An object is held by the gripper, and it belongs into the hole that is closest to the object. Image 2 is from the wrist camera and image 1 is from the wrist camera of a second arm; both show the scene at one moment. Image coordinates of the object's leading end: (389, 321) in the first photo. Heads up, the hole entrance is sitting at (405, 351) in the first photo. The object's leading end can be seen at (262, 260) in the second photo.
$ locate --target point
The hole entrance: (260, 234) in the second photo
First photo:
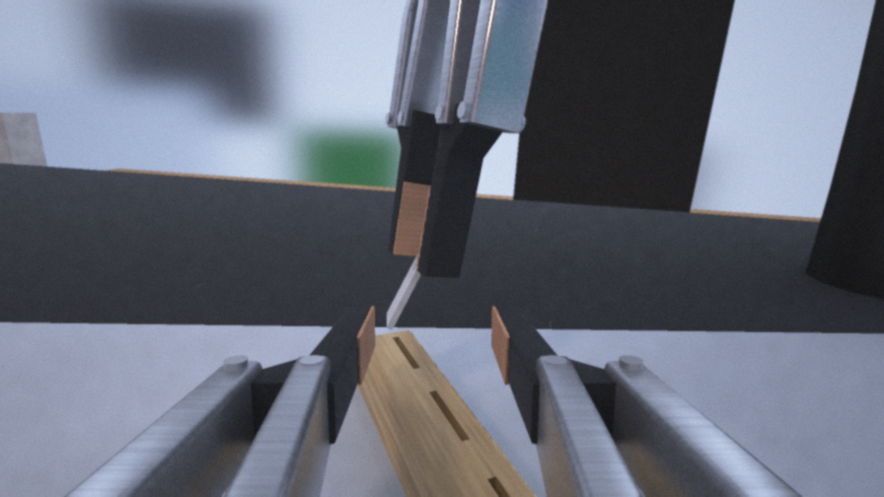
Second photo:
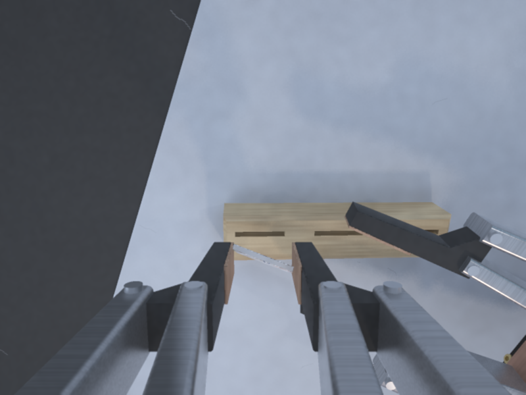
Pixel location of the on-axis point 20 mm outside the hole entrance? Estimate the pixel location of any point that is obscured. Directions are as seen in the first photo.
(406, 303)
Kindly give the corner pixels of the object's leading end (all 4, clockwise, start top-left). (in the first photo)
(386, 313), (391, 315), (391, 330), (386, 327)
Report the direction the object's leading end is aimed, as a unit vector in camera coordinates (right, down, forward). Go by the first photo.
[-0.46, 0.89, 0.01]
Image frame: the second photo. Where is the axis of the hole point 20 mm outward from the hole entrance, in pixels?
(263, 252)
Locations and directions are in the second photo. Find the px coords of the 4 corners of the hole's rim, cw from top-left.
(235, 231), (285, 231), (285, 236), (235, 236)
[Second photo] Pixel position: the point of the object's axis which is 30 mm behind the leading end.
(262, 258)
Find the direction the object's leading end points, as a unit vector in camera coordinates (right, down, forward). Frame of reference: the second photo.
[0.00, 0.20, 0.98]
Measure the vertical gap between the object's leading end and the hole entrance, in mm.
14.0 mm
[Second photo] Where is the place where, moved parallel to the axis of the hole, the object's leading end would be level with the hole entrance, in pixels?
(260, 246)
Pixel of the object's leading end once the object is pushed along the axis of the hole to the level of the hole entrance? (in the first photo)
(388, 355)
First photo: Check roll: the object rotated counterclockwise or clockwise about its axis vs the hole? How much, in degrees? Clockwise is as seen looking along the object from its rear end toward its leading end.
Clockwise, 21°
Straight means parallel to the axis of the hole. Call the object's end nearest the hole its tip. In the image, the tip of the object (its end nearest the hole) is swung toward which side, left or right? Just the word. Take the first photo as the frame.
left
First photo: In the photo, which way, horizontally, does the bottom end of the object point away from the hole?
Left
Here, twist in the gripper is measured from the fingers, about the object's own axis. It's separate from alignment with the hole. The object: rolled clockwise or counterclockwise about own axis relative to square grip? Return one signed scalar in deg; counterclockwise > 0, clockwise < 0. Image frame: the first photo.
-21
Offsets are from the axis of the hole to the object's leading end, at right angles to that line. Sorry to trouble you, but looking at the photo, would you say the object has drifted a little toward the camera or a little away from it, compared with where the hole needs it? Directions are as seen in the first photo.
toward
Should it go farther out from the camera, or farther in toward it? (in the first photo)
Farther out from the camera, 2.6 mm.
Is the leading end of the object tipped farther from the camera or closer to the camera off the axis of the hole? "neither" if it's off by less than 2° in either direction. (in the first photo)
Closer
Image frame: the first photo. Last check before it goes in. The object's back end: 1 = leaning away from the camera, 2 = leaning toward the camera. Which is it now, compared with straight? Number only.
1
